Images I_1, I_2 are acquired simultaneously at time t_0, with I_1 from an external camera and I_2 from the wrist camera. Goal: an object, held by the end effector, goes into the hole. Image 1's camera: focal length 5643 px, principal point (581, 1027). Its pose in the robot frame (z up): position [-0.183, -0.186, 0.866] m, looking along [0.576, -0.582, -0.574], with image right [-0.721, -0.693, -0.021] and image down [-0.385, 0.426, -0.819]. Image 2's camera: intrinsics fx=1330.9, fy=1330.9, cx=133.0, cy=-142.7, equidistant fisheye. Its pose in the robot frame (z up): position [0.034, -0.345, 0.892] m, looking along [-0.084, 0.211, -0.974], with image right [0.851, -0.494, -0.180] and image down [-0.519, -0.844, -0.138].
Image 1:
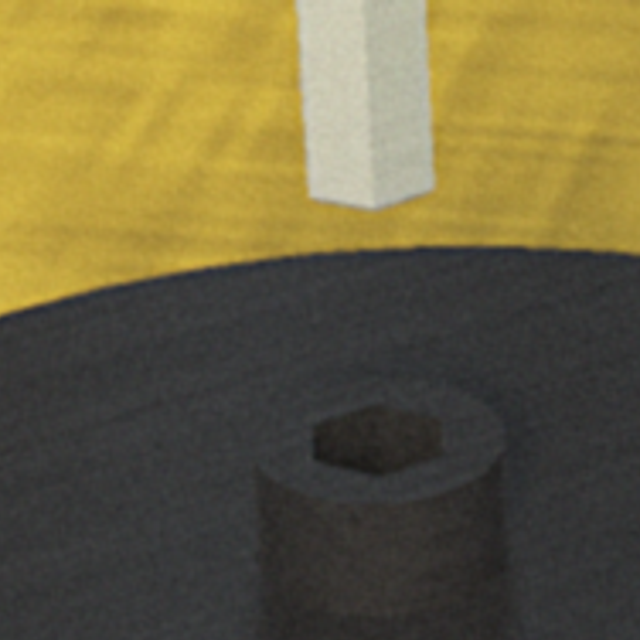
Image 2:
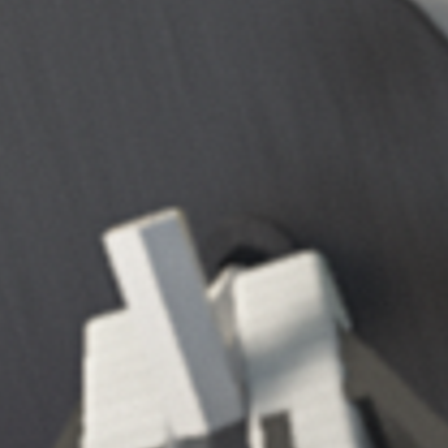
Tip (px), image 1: (370, 184)
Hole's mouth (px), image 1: (378, 440)
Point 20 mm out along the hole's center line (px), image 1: (361, 88)
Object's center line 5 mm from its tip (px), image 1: (365, 94)
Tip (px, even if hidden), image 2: (241, 295)
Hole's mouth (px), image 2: (246, 271)
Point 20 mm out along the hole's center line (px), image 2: (229, 301)
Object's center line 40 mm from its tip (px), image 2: (202, 376)
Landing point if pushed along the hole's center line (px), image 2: (252, 274)
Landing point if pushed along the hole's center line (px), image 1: (382, 432)
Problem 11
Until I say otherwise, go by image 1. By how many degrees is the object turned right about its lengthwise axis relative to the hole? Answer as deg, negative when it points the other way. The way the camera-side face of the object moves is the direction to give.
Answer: +2
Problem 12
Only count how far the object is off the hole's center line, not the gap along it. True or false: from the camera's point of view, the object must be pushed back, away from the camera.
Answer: False
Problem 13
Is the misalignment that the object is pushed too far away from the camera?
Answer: Yes
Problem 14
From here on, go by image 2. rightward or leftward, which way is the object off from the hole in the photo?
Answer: rightward
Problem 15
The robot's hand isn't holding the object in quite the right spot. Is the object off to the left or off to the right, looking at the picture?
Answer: It's off to the right.
